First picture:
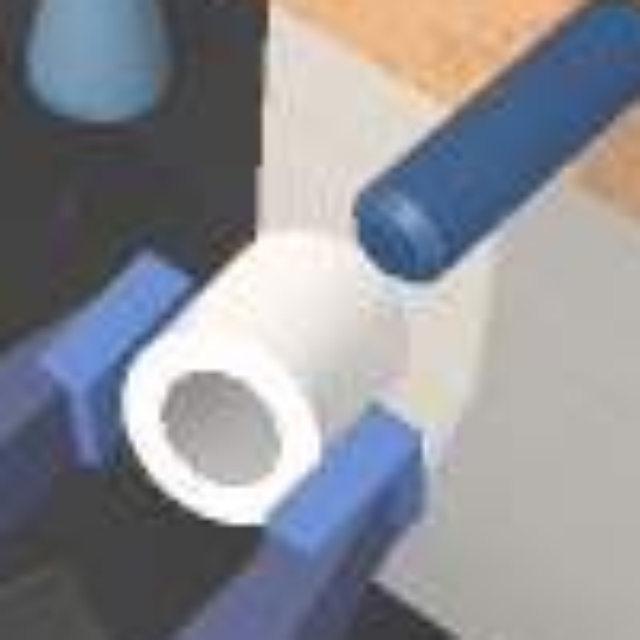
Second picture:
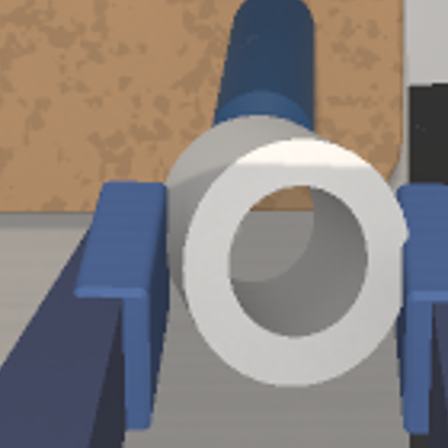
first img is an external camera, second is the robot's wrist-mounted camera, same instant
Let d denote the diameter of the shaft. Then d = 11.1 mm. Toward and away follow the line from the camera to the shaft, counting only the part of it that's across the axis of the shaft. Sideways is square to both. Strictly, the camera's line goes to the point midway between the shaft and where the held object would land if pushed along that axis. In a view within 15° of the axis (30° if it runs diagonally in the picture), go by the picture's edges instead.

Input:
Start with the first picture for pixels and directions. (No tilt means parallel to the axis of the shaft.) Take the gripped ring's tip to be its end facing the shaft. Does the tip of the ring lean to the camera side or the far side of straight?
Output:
It leans to the far side, by 20°.
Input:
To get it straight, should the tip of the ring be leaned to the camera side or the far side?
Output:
Lean it 20° to the camera side.
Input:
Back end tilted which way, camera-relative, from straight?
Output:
Toward the camera.
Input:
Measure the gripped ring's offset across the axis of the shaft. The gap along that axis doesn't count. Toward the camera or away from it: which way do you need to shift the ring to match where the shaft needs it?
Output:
Toward
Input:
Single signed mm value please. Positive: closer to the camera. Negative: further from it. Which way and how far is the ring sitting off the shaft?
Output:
-2
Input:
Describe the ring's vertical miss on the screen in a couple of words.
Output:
Too far down
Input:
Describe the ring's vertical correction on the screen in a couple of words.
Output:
Move it up
